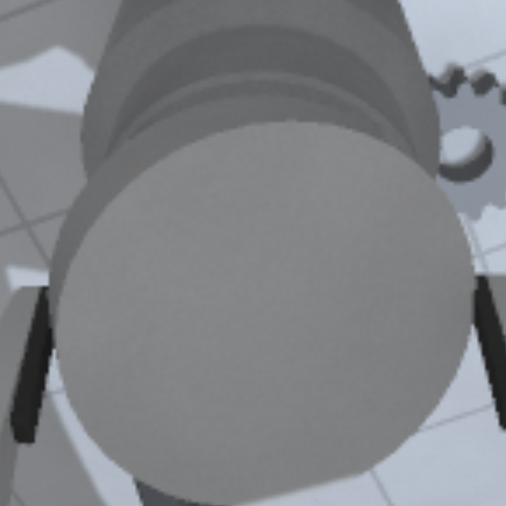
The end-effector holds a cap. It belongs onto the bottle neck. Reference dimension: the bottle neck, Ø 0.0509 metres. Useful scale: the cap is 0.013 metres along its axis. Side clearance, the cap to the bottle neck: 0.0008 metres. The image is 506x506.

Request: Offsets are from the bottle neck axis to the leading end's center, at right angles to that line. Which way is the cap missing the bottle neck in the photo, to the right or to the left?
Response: It's missing it to the left.
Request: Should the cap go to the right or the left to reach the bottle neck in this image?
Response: The right
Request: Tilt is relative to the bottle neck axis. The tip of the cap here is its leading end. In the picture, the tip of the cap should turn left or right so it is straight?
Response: right
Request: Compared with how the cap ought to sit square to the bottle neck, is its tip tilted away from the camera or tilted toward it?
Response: Away from the camera
